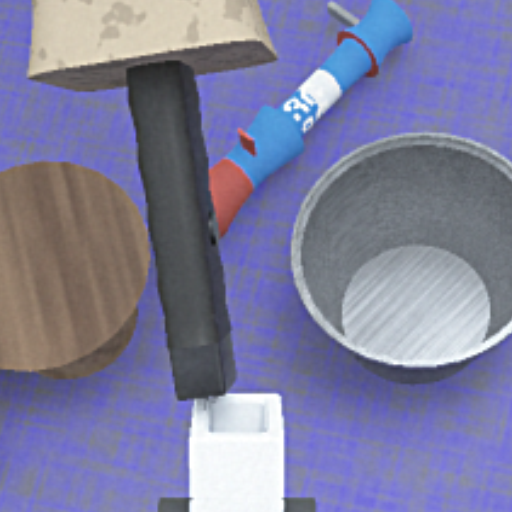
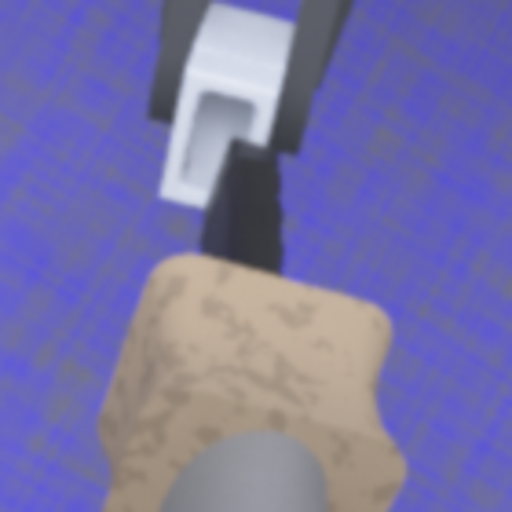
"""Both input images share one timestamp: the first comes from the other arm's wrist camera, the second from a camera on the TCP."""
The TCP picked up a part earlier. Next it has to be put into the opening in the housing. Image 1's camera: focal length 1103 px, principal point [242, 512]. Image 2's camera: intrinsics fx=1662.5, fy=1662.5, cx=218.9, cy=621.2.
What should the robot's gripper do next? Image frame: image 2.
Swing the part's back end 8.1 degrees to the left and 8.3 degrees nearer to the camera, pivoting on its tip. Turn it 6.4 degrees anticlockwise, as seen from its back end. Move the part 3.4 mm to the left and 2.2 mm nearer to the camera. Then guide it straight in.

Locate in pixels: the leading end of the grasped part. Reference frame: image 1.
[208, 390]

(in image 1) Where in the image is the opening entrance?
[237, 414]

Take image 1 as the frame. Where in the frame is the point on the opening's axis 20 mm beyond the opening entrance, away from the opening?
[236, 238]

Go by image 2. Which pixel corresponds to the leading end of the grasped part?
[240, 181]

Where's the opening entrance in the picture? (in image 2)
[217, 147]

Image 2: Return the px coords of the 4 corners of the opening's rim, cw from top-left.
[200, 91], [256, 106], [233, 200], [179, 186]

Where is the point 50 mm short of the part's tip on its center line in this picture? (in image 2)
[240, 489]

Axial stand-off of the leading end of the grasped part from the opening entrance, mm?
2.2 mm

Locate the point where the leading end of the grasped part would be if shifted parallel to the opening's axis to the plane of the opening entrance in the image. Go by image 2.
[242, 173]

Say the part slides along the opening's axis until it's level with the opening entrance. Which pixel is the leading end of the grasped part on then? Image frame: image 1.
[208, 407]
